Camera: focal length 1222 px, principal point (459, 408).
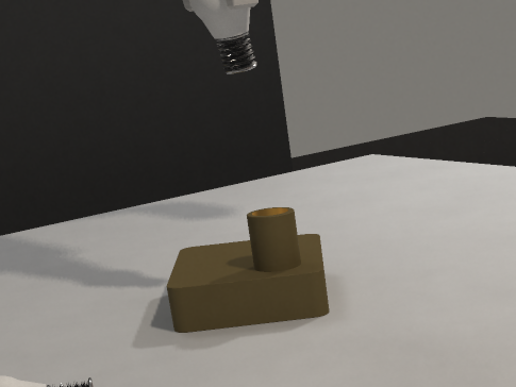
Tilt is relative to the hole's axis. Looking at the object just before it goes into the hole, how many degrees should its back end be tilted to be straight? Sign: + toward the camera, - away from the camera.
-7°

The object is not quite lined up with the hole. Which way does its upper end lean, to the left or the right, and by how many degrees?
To the left, 7°

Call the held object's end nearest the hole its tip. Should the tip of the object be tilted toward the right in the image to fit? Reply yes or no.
no

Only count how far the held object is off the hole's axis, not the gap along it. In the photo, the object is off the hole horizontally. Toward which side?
The left side
